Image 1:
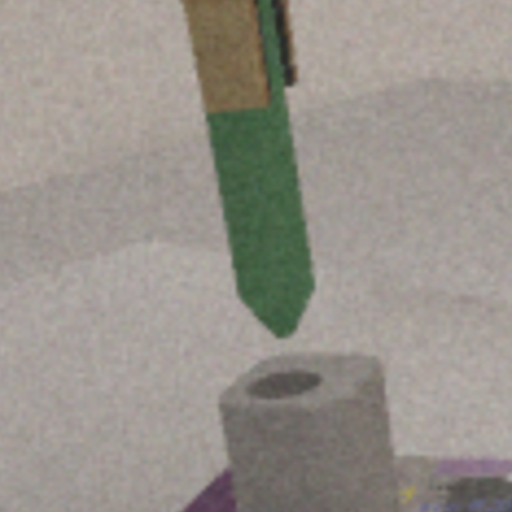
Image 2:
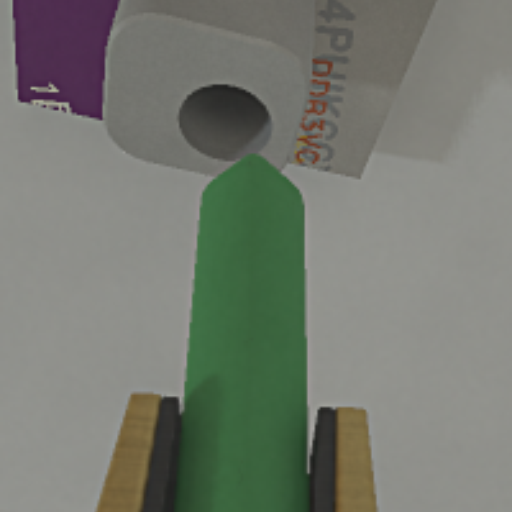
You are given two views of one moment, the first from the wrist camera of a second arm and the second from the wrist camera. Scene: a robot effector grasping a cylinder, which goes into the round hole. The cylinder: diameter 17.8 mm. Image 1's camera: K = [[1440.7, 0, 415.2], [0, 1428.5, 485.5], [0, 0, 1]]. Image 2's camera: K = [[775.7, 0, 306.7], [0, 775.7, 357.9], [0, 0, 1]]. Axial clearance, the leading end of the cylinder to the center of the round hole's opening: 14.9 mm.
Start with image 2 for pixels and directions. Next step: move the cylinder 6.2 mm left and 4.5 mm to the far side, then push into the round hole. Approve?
No. Tilt the cylinder's tail end 3° left, pivoting on its leading end. Then make that move, and slide it straight in.
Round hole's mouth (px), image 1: [284, 384]
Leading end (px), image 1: [284, 334]
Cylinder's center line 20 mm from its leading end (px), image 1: [270, 251]
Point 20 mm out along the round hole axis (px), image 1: [271, 305]
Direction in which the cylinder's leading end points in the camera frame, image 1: [0.11, 0.88, 0.45]
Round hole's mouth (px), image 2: [225, 124]
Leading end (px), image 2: [253, 164]
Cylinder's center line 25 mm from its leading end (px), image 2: [250, 270]
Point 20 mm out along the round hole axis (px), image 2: [214, 197]
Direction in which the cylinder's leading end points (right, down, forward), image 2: [-0.02, -0.83, 0.56]
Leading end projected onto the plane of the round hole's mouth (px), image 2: [259, 110]
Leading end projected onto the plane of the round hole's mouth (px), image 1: [293, 393]
